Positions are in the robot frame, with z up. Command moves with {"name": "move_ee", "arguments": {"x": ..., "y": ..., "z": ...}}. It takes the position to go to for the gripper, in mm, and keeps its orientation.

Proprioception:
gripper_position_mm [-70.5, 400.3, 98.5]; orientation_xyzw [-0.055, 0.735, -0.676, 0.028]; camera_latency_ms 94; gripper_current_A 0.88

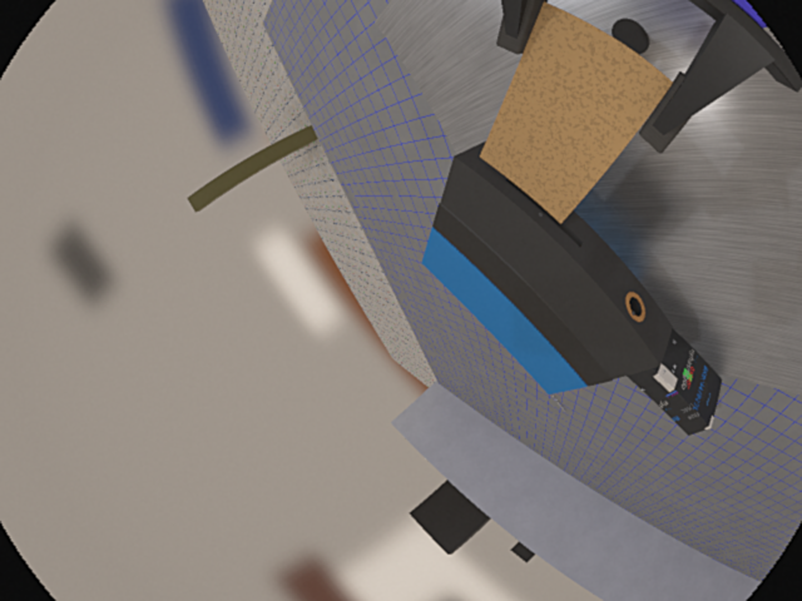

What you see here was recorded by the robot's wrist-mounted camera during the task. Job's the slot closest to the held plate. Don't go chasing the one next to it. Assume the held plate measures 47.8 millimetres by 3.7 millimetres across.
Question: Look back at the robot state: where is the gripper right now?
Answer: [-70.5, 400.3, 98.5]
